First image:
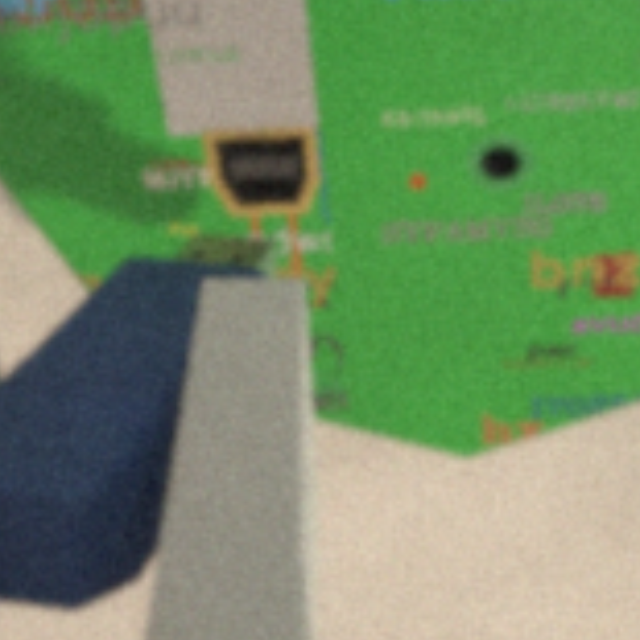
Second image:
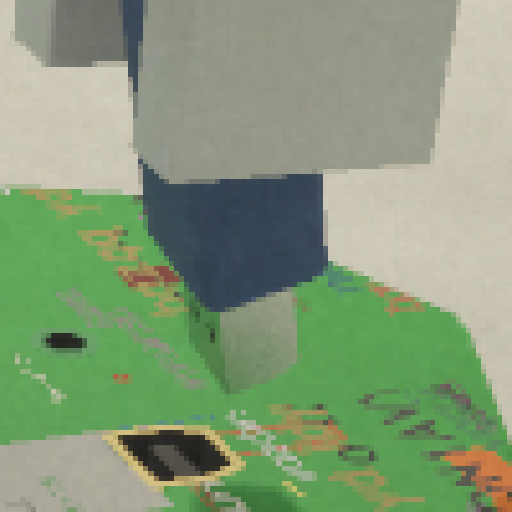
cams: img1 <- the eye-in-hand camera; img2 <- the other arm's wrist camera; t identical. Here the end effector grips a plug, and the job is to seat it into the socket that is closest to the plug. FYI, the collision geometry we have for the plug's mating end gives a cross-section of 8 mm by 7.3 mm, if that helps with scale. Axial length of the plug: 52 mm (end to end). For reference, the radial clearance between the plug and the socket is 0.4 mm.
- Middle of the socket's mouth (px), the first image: (263, 171)
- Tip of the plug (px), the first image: (237, 271)
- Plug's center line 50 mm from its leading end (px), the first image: (22, 534)
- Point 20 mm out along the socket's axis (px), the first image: (247, 299)
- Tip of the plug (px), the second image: (247, 356)
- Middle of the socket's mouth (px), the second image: (177, 454)
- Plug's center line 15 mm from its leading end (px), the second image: (234, 224)
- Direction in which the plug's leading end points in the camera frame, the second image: [0.07, 0.73, 0.68]
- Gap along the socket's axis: 10.0 mm
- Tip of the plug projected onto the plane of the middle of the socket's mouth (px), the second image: (234, 459)
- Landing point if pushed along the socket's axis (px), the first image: (245, 210)

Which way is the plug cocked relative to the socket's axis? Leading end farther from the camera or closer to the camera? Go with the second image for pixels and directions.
Farther

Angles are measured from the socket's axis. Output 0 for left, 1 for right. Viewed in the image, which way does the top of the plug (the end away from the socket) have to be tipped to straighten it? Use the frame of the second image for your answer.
1

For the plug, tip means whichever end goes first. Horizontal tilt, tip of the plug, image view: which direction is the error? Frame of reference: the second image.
Right

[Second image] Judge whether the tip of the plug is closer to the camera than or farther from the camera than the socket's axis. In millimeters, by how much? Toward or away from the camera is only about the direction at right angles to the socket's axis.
Farther, 0.3 mm

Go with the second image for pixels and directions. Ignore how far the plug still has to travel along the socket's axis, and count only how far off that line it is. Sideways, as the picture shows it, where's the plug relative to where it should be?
Too far right

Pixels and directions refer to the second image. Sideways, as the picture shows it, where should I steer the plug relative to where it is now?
Further left
